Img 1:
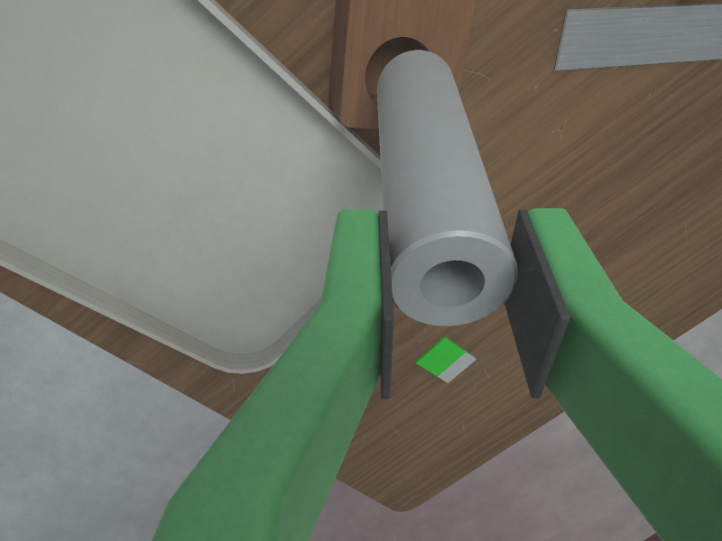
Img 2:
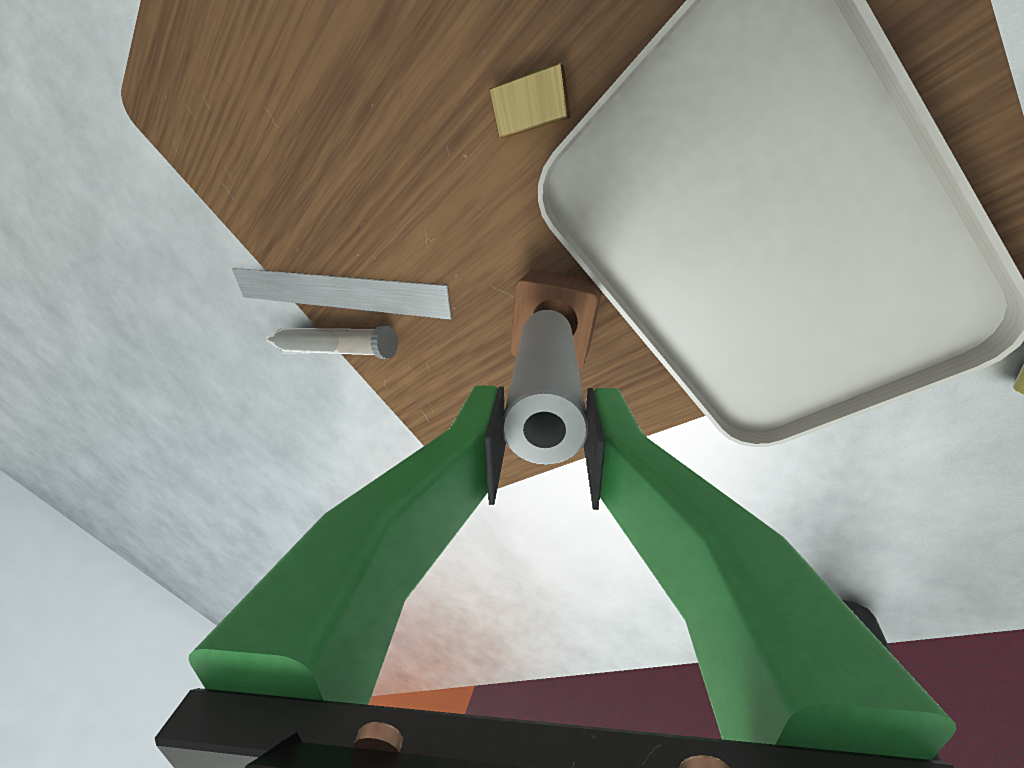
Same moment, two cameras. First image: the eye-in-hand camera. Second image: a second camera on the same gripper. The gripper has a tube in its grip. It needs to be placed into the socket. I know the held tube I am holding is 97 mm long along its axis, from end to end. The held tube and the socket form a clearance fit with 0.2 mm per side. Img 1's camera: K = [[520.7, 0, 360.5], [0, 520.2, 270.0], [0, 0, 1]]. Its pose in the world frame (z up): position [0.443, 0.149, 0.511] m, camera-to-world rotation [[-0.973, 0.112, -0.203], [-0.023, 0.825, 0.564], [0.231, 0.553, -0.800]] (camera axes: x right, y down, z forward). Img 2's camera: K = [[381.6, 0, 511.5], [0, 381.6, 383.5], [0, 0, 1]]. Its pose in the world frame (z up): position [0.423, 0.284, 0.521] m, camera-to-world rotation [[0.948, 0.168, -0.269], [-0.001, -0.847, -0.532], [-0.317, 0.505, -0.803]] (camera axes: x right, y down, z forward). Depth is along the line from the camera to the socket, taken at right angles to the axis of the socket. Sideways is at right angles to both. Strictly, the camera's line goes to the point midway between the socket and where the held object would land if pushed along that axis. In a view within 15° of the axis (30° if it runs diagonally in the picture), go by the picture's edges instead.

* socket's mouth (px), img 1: (400, 75)
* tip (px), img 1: (415, 89)
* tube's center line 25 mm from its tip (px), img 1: (421, 122)
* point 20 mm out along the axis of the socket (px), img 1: (417, 91)
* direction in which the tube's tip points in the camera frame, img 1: [0.00, -0.66, 0.75]
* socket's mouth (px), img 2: (554, 321)
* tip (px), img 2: (546, 334)
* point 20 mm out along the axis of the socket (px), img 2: (545, 336)
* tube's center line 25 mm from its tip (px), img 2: (546, 349)
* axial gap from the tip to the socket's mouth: 17.8 mm
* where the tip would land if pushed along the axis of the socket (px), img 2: (554, 321)
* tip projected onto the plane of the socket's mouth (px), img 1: (400, 76)

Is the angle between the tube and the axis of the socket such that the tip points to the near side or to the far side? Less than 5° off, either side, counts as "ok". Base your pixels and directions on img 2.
far side

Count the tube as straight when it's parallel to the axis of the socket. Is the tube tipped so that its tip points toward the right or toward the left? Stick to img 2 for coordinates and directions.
Its tip points toward the left.

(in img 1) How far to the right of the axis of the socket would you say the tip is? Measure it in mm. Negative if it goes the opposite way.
0.0

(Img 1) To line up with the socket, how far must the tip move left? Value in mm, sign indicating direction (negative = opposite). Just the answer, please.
0.0

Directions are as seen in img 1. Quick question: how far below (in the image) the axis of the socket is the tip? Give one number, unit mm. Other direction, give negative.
0.1
